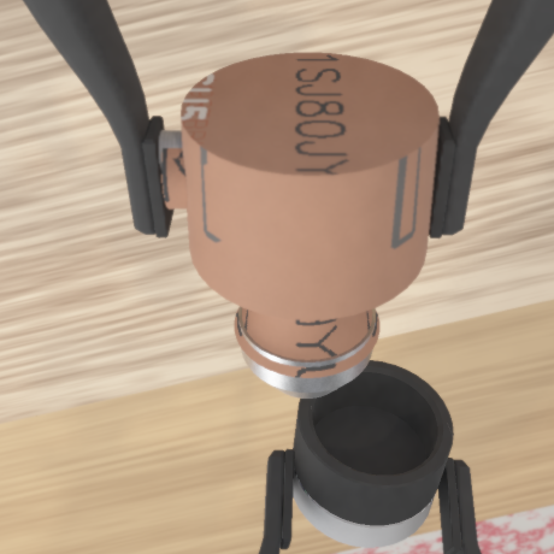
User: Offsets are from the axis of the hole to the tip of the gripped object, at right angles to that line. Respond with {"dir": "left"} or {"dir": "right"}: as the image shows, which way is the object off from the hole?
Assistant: {"dir": "left"}

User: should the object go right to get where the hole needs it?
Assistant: yes

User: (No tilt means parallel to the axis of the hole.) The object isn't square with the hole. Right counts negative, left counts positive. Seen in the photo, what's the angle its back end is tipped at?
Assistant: 5°

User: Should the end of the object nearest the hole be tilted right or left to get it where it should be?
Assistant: left

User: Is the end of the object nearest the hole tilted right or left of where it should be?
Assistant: right
